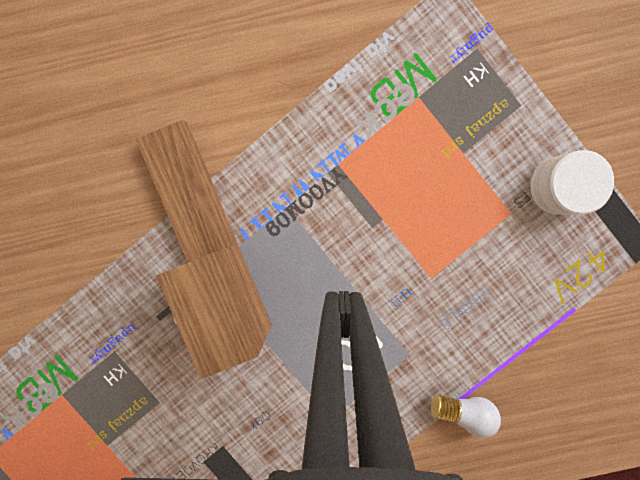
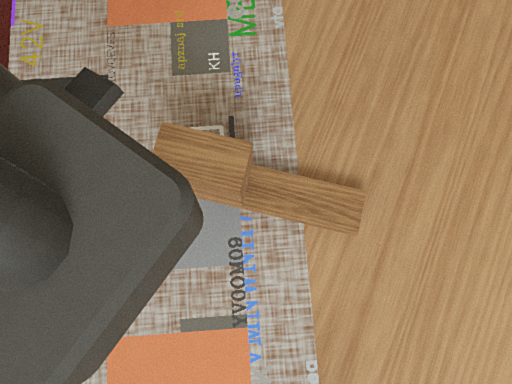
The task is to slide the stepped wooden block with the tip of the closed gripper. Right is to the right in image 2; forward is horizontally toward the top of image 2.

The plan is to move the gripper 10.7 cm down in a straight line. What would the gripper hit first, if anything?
Nothing
